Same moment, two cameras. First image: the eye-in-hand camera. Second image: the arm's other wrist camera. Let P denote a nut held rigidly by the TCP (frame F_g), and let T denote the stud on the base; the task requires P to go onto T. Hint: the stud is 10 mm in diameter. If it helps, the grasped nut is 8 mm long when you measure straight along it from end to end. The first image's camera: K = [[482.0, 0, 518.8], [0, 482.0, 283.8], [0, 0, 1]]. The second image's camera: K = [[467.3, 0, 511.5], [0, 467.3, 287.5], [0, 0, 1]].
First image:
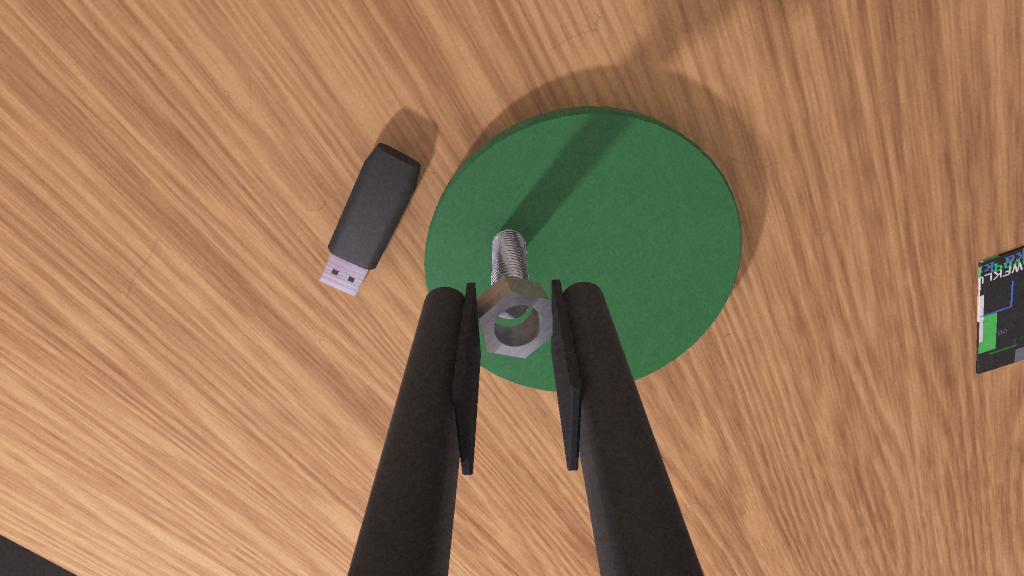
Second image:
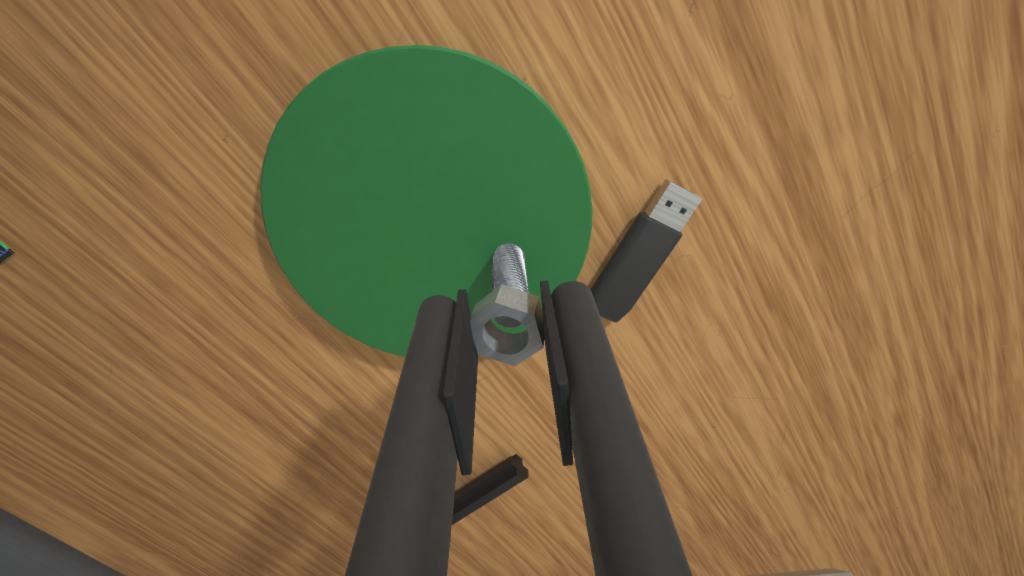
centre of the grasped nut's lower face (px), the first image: (510, 307)
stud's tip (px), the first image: (510, 303)
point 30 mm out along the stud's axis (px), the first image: (512, 388)
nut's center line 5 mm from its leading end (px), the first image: (515, 318)
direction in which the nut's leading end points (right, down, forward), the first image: [-0.22, -0.46, 0.86]
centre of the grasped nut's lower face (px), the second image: (511, 315)
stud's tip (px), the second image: (511, 312)
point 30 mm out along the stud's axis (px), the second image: (514, 392)
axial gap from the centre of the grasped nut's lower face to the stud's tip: 2 mm
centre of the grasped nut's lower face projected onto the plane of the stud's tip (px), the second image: (511, 312)
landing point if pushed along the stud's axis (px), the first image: (510, 303)

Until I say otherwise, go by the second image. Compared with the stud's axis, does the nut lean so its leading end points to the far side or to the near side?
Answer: near side

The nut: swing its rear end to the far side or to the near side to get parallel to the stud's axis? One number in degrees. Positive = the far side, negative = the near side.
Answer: -2

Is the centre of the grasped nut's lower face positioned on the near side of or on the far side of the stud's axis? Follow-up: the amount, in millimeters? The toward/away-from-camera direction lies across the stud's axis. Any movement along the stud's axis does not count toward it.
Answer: 0 mm

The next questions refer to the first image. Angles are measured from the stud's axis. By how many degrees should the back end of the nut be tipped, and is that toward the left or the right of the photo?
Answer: 11°, toward the left.

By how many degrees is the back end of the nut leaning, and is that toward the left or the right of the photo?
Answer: 11°, toward the right.
